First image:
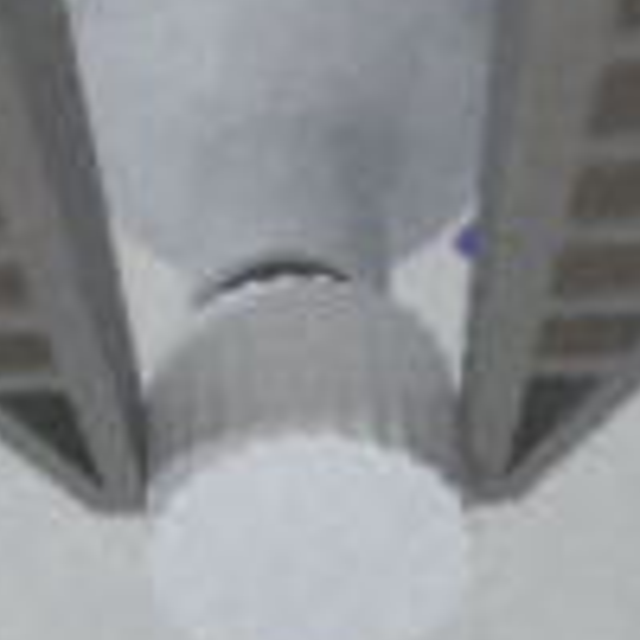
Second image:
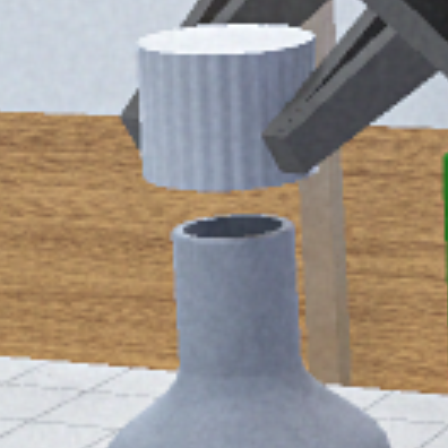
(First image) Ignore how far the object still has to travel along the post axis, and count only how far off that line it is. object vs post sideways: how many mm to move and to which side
1 mm, left
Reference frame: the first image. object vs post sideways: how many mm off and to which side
1 mm, right
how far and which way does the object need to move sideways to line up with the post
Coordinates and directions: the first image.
1 mm left
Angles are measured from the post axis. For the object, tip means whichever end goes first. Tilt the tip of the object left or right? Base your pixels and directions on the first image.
Right
